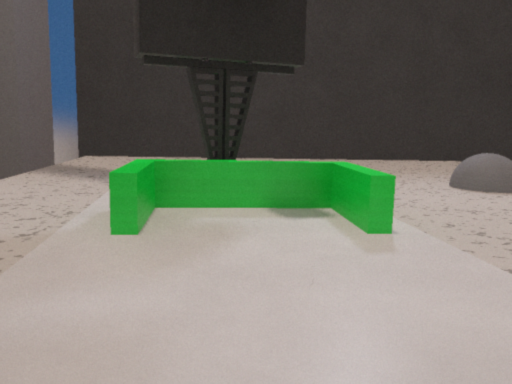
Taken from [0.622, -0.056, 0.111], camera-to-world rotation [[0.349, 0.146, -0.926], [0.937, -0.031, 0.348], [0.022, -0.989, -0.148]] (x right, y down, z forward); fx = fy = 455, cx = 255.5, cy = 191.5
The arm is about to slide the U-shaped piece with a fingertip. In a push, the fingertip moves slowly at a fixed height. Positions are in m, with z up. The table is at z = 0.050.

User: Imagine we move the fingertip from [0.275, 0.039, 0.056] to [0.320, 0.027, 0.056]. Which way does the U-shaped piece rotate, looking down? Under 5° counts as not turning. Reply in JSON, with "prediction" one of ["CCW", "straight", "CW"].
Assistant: {"prediction": "CCW"}
